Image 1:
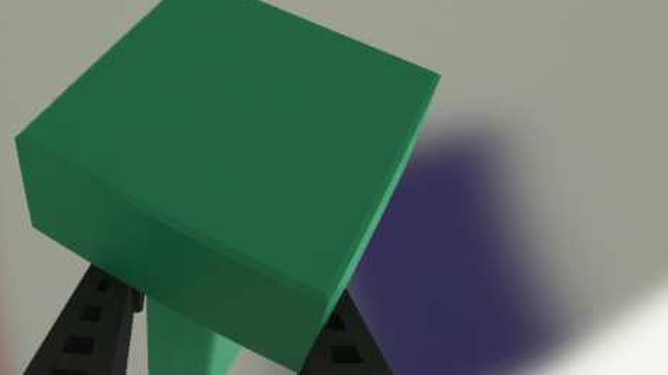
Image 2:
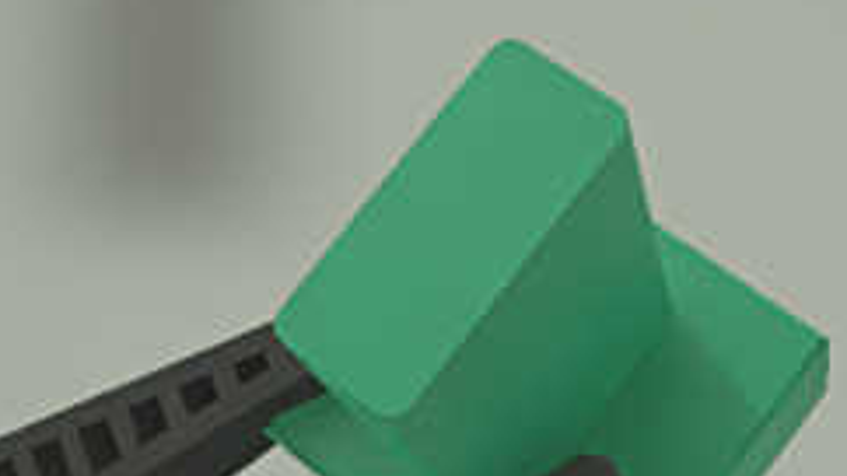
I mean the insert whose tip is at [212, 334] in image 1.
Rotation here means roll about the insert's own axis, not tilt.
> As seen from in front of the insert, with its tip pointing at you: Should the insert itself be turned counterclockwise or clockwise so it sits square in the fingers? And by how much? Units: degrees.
clockwise, 28°

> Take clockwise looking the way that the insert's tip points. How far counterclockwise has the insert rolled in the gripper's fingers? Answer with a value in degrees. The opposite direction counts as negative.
-28

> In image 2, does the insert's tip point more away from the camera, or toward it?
toward

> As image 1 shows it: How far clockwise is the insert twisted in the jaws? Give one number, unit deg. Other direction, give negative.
+28
